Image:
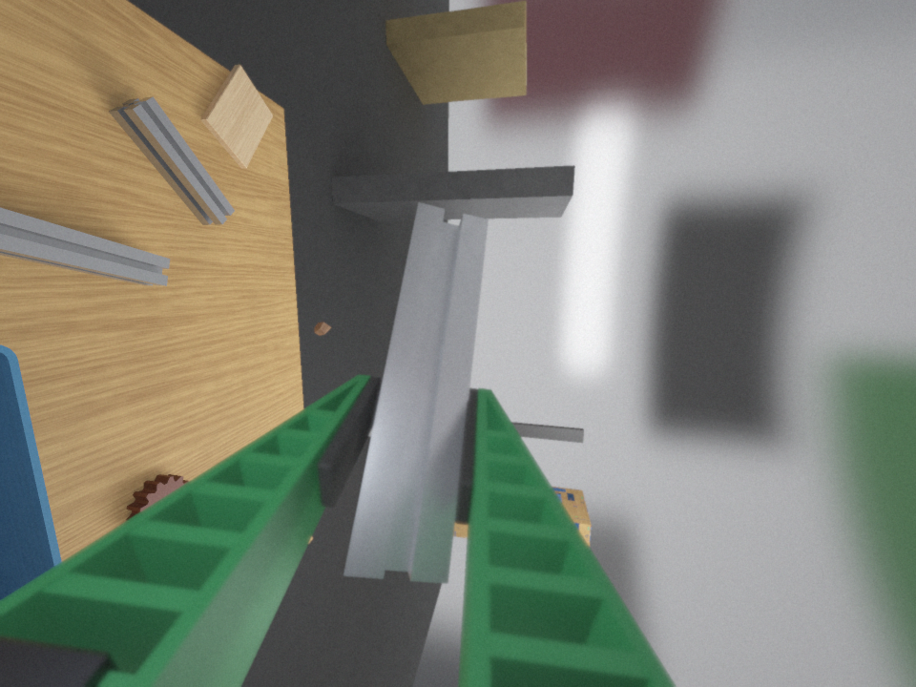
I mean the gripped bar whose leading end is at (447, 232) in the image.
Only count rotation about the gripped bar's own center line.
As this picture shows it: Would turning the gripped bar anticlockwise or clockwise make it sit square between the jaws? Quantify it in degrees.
12.3 deg anticlockwise
